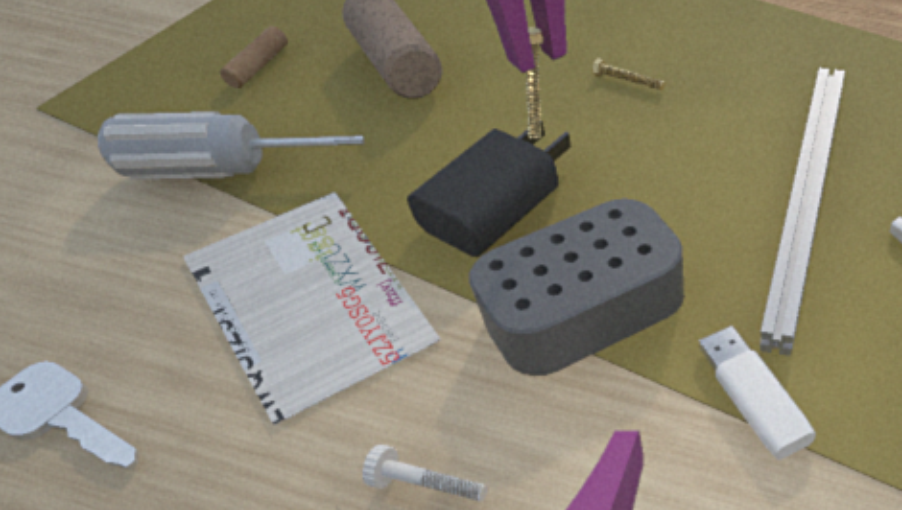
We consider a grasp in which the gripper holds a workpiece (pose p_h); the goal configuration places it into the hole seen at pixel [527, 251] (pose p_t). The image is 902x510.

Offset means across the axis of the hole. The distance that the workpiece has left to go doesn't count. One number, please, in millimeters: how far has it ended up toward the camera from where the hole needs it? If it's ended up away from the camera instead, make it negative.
-27.4 mm

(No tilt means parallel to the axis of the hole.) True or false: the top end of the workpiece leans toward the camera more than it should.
False

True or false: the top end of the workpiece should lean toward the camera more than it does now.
True

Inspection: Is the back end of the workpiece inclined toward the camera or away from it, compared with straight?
The back end is inclined 14° away from the camera.

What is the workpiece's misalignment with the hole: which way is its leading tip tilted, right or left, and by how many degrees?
Left, 11 degrees

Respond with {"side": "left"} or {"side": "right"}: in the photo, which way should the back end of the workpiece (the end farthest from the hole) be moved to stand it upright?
{"side": "left"}

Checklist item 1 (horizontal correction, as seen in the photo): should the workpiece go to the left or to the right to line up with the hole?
Left

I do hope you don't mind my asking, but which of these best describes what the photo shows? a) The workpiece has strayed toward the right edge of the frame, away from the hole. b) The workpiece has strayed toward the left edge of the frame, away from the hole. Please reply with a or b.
a

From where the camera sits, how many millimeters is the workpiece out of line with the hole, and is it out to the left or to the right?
10.7 mm, to the right
